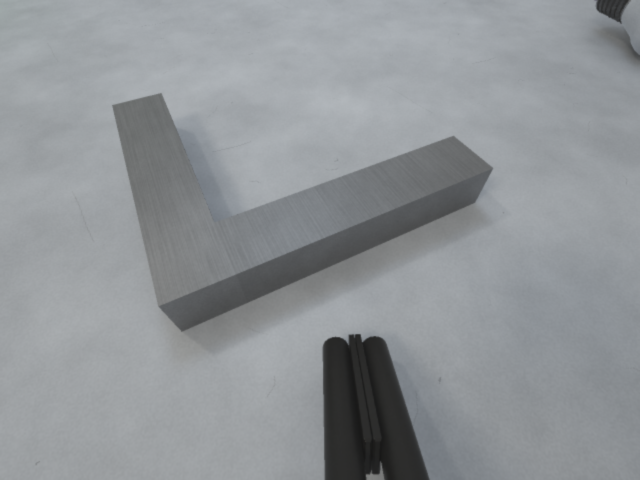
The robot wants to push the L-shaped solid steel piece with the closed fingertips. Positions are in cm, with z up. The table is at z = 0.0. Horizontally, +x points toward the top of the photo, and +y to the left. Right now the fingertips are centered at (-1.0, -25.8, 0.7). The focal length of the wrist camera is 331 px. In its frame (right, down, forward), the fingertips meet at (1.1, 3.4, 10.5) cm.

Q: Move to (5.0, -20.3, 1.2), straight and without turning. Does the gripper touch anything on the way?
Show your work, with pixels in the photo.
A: Path of the gripper's tip: (354, 347) to (213, 200)
Height above the table: 0.7 cm to 1.2 cm
After 3.1 cm, a finger hits the L-shaped solid steel piece at (269, 275).
Answer: Yes

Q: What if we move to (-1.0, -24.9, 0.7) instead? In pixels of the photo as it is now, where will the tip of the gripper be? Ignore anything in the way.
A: (326, 347)

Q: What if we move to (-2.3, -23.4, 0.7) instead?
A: (274, 390)

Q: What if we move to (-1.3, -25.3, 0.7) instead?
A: (336, 356)

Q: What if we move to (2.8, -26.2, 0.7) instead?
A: (358, 249)
